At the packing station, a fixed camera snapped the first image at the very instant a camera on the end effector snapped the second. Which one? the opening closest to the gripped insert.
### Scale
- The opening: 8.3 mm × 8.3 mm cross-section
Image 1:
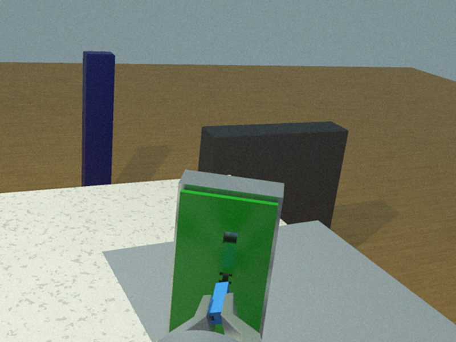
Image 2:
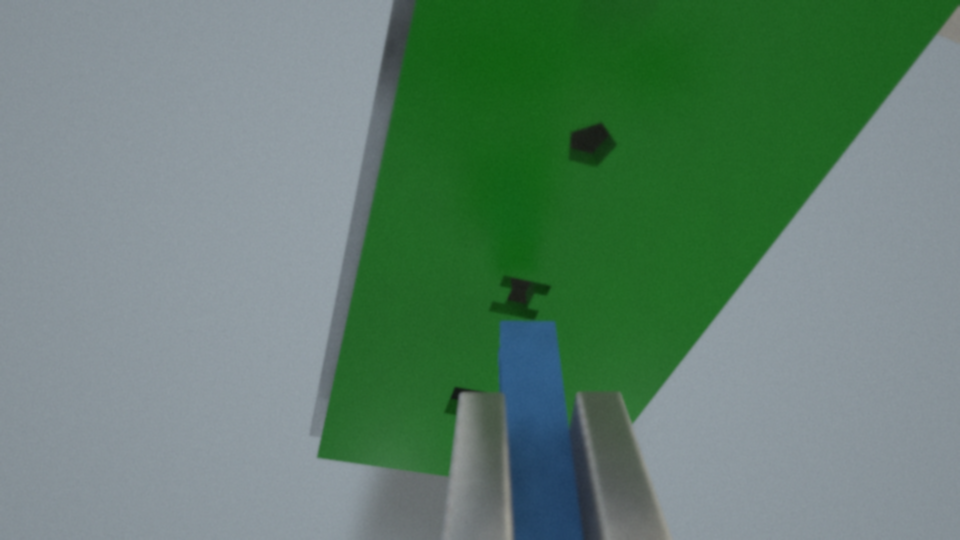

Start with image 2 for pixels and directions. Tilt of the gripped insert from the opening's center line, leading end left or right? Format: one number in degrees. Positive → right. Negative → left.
1

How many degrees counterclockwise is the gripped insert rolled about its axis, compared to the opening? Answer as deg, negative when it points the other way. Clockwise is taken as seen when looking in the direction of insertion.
16

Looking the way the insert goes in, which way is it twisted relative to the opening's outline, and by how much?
Counterclockwise, 16°

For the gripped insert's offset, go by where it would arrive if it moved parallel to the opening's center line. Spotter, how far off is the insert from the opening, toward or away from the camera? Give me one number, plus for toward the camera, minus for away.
+1 mm

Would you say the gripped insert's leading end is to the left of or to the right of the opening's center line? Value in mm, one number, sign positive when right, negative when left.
0

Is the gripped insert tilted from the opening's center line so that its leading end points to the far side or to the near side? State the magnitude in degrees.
near side, 1°
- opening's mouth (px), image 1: (225, 278)
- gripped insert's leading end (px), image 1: (223, 287)
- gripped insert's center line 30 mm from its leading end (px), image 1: (217, 314)
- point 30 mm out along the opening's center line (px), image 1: (219, 304)
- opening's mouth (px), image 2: (519, 298)
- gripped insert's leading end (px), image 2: (525, 339)
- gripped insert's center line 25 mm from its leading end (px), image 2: (537, 494)
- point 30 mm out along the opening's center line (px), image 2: (535, 459)
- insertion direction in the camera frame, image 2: [-0.02, -0.65, 0.76]
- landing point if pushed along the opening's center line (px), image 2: (521, 294)
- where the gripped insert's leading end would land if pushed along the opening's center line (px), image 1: (225, 279)
